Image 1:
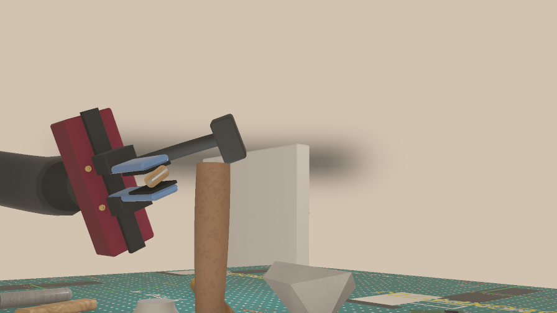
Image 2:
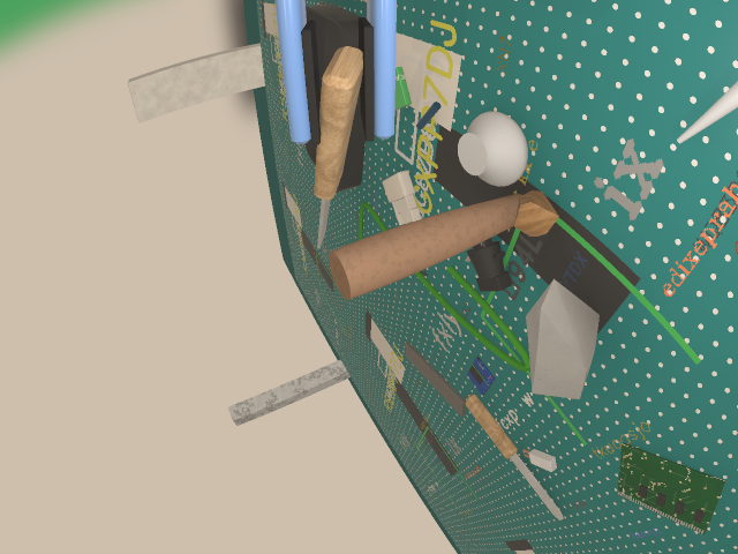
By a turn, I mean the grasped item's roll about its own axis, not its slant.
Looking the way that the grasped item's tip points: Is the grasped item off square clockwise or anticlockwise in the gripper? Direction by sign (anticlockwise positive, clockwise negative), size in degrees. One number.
-20
